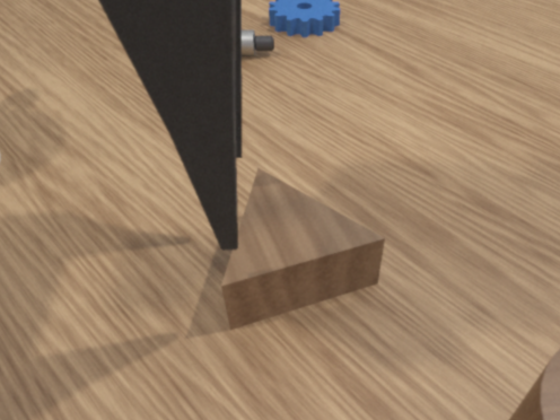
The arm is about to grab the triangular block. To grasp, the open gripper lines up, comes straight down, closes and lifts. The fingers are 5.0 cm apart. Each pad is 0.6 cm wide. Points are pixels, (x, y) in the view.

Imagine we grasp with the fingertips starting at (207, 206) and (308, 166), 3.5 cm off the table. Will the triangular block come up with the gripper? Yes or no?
No
